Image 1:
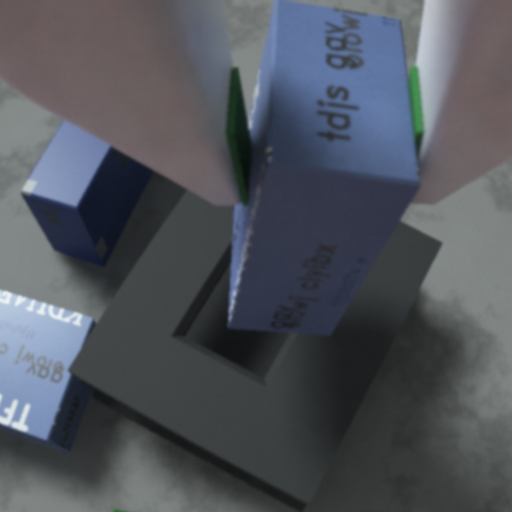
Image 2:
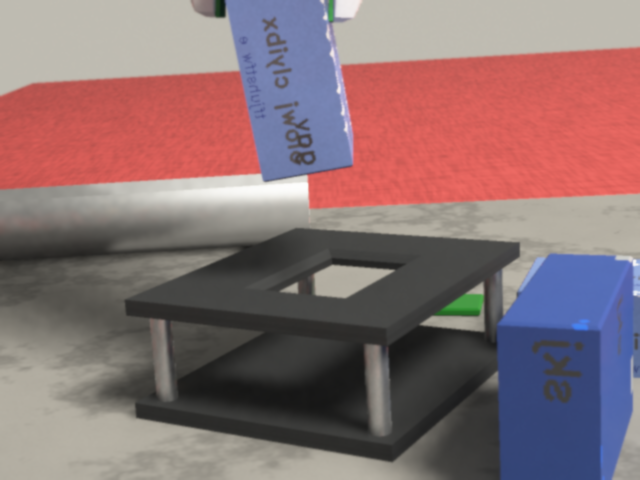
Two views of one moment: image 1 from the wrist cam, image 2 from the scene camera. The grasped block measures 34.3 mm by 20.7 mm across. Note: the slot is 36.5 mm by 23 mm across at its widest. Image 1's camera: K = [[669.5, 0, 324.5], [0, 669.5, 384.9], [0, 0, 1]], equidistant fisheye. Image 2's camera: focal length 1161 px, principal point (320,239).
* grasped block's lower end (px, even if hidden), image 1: (280,258)
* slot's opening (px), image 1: (258,293)
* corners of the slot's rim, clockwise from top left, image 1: (254,218), (332,257), (263,376), (181,333)
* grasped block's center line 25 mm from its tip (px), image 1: (303,191)
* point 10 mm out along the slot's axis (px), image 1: (258,277)
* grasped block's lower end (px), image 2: (310,159)
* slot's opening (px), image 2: (336,271)
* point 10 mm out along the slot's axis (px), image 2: (333,230)
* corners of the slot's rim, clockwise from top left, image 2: (255,286), (331,250), (411,256), (341,294)
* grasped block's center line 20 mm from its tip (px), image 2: (294,77)
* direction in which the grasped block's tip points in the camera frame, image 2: [0.19, 0.95, 0.26]
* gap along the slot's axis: 27.1 mm
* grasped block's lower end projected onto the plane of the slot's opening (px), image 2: (317,268)
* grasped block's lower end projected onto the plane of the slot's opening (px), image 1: (277,306)

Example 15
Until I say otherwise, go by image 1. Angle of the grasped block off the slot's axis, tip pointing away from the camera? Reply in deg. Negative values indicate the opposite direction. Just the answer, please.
-3

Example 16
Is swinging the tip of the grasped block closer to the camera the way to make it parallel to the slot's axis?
no

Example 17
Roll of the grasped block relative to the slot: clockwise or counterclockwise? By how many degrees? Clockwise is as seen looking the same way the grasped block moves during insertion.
28° counterclockwise

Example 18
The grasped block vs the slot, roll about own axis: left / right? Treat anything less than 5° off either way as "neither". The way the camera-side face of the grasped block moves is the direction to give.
right

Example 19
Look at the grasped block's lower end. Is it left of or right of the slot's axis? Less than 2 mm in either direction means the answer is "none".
right

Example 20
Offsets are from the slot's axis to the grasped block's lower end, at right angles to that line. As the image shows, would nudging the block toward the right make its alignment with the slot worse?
Yes

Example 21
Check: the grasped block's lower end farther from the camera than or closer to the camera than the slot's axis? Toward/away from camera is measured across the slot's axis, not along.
closer

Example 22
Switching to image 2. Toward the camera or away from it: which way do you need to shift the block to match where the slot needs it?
Toward

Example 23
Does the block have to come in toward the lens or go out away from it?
in

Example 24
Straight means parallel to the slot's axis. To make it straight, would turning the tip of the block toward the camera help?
Yes

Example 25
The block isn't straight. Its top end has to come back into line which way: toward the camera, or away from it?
away
